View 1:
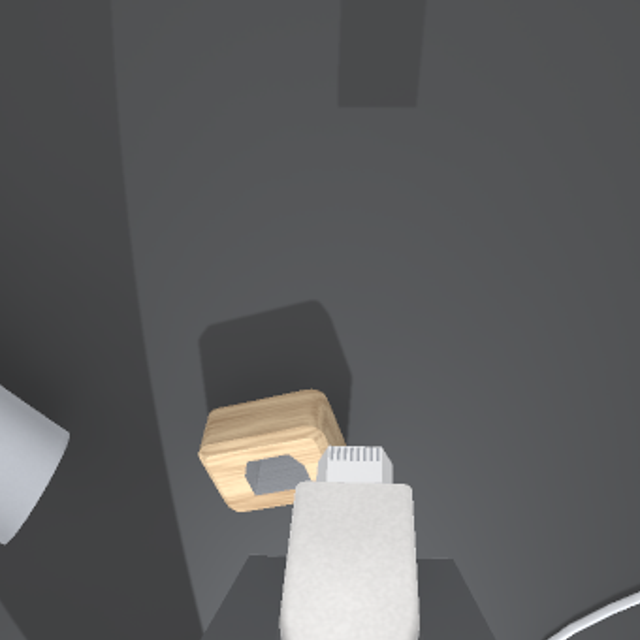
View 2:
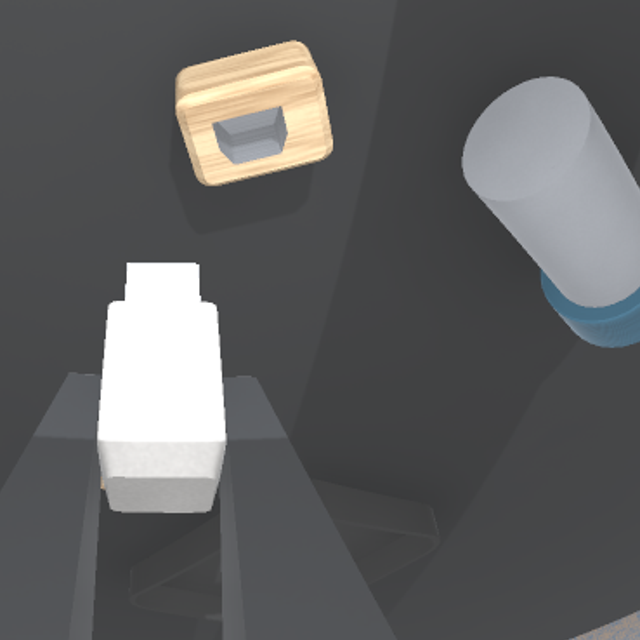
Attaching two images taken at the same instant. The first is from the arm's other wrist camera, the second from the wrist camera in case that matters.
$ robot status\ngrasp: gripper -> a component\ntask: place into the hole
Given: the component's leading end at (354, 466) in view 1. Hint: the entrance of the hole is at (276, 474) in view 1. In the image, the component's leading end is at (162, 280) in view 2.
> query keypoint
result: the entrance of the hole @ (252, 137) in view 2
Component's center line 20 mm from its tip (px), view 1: (352, 551)
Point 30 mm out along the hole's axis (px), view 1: (261, 587)
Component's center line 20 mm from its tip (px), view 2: (161, 366)
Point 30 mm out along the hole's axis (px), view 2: (271, 236)
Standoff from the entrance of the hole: 17.9 mm
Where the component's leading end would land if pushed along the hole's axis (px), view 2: (164, 222)
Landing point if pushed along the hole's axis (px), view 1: (355, 401)

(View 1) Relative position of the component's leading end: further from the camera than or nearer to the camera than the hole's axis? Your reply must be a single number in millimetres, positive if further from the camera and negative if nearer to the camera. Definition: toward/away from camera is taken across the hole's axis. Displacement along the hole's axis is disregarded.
-22.3

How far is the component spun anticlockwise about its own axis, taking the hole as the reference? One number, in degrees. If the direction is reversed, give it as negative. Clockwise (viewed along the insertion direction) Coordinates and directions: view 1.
-17

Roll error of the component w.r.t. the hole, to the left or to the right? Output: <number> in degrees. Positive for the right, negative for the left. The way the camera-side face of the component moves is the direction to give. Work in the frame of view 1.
17

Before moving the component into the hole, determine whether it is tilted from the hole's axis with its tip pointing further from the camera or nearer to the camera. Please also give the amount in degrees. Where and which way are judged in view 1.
2° further

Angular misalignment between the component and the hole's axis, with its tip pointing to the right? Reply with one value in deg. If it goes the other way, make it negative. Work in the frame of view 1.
1

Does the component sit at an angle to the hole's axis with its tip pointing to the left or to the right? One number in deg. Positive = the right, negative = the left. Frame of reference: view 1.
1
